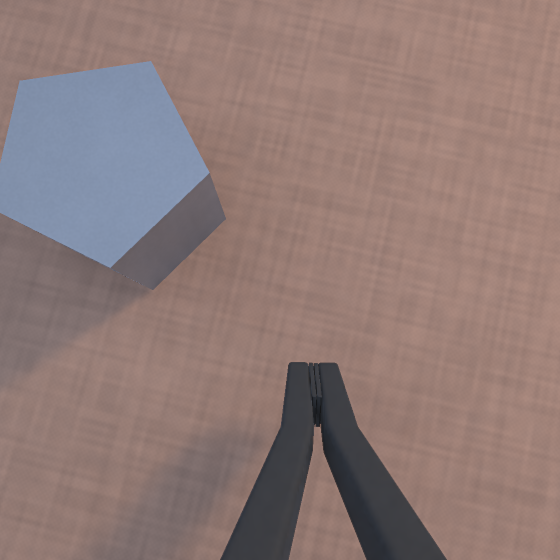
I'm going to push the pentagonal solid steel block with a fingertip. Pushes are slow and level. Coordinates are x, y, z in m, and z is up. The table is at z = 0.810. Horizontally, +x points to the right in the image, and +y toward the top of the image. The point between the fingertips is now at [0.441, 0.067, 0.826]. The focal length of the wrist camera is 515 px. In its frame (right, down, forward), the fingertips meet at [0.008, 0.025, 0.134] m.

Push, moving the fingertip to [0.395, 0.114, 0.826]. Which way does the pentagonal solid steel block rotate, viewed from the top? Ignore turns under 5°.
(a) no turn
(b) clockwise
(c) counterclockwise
a

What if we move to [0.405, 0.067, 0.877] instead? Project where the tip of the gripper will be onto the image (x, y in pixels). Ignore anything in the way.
[109, 390]

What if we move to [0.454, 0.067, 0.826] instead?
[361, 377]

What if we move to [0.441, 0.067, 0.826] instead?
[311, 377]
